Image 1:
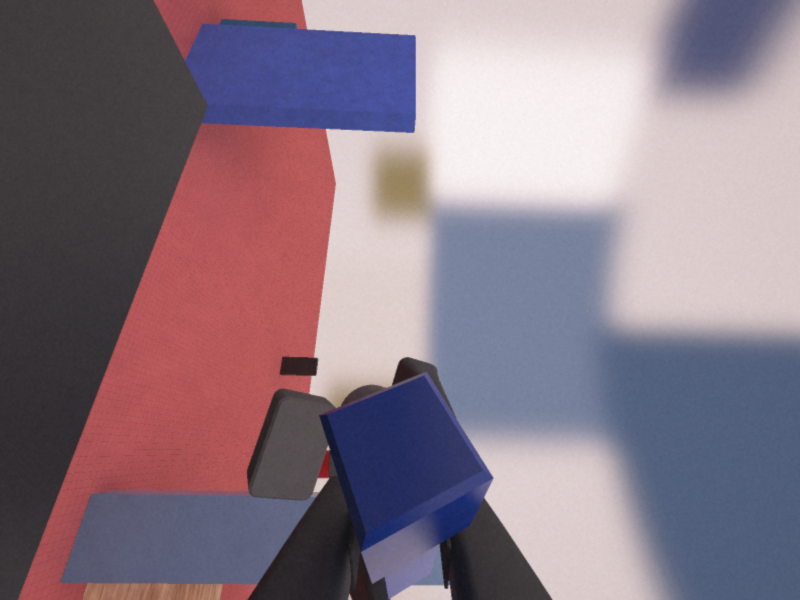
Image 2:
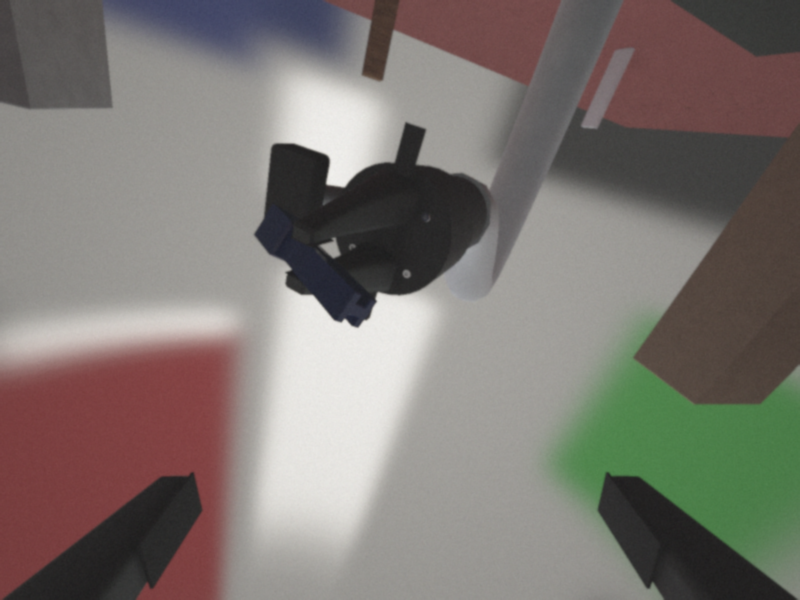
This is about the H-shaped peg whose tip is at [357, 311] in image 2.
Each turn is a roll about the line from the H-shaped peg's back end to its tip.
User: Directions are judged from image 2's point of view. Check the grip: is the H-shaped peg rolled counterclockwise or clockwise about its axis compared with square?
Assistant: clockwise
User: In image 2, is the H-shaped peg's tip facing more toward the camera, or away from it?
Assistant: toward
